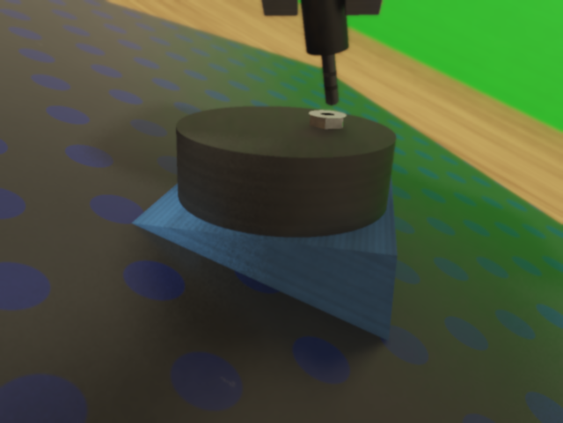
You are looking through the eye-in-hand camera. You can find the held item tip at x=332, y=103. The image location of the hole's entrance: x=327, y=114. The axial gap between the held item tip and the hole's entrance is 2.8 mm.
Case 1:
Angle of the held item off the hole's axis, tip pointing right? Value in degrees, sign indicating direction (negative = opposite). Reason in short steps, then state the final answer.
Tip at x=332, y=103
20 mm back along its center line: x=325, y=23
If it were straight, that would be at x=339, y=20
The difference has a component of 14.2 px left
At about 4.19 px/mm, that's 14.2 / 4.19 = 3.4 mm
Its back end leans asin(3.4 / 20) = 10° that way, so its tip points right
So: +10

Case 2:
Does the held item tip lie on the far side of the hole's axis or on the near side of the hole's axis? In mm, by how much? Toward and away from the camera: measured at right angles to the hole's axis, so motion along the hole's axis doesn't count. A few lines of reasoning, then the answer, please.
Tip at x=332, y=103, hole at x=327, y=114
Gap along the axis ≈ 2.8 mm
Pushed straight in, it lands at x=331, y=114
Its miss has a component of 0.1 px to the near side
Scale that way ≈ 0.76 px/mm
Offset = 0.1 / 0.76 = 0.1 mm
So: 0.1 mm to the near side

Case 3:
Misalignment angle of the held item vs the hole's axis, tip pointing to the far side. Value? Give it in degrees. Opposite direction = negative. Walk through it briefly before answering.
If it were straight, the held item would be seen about 80° from end-on
It's seen about 68° from end-on
Its back end leans 80 - 68 = 12° to the near side, so its tip points to the far side
So: +12
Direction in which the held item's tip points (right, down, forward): [0.14, 0.83, 0.54]
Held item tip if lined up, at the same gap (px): x=328, y=103
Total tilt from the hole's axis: 15°
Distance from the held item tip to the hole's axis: 1.1 mm
